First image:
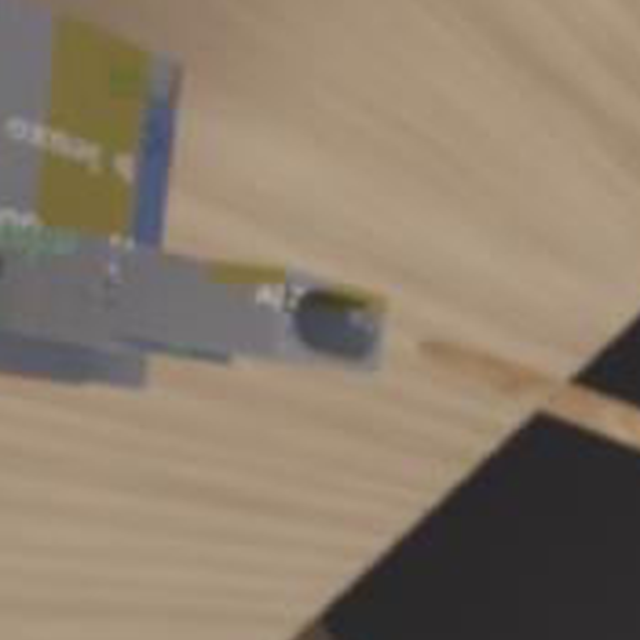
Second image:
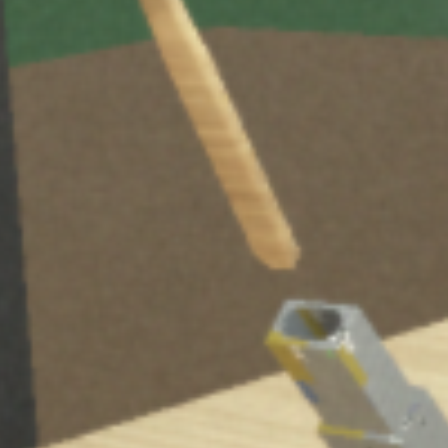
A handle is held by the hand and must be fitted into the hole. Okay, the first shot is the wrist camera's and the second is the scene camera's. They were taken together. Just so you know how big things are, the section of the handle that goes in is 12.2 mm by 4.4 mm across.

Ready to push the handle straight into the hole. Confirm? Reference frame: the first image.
Not yet. Swing the handle's back end 10.8° toward the top of the picture, pivoting on its leading end. Move the handle 2.1 mm toward the top of the picture. Then slide it straight in.
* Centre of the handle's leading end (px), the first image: (433, 350)
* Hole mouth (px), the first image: (337, 325)
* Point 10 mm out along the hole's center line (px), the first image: (386, 331)
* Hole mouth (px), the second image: (310, 323)
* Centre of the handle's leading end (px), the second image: (282, 264)
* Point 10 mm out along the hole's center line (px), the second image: (293, 298)
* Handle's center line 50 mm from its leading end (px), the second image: (206, 101)
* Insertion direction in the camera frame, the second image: [0.50, 0.63, 0.60]
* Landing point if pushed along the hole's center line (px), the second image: (318, 317)
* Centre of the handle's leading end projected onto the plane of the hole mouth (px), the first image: (329, 337)
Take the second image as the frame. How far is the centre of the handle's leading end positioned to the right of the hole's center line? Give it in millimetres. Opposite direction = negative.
2.5
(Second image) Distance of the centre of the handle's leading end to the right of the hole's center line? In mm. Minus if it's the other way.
2.5
